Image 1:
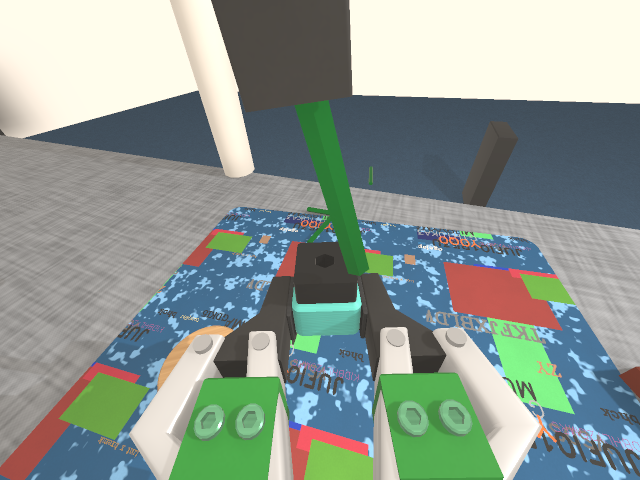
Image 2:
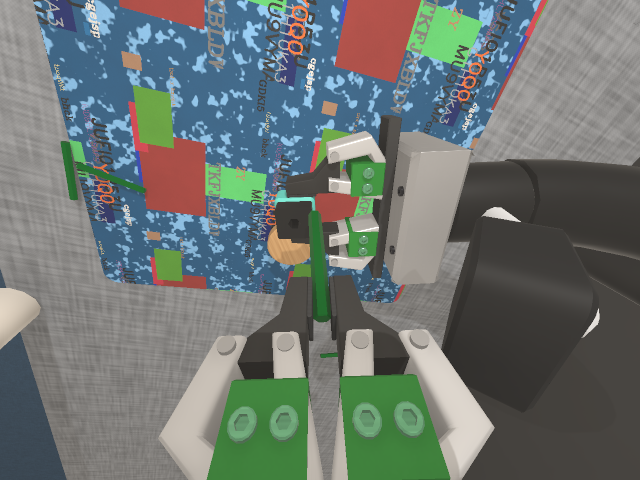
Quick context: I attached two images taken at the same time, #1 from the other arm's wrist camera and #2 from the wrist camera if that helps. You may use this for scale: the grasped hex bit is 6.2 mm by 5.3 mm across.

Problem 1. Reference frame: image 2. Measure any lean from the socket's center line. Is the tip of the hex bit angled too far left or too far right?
Too far left
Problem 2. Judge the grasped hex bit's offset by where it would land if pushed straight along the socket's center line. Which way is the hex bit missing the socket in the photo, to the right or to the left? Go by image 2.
It's missing it to the right.
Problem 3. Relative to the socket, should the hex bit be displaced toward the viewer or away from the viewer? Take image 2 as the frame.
Away from the viewer
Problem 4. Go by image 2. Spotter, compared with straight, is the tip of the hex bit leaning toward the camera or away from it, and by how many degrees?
Toward the camera, 13.7°
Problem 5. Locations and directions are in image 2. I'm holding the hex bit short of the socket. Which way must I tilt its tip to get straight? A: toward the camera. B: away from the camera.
B
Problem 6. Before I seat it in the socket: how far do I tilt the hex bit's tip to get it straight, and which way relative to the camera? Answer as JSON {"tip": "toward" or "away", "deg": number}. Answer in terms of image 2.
{"tip": "away", "deg": 13.7}
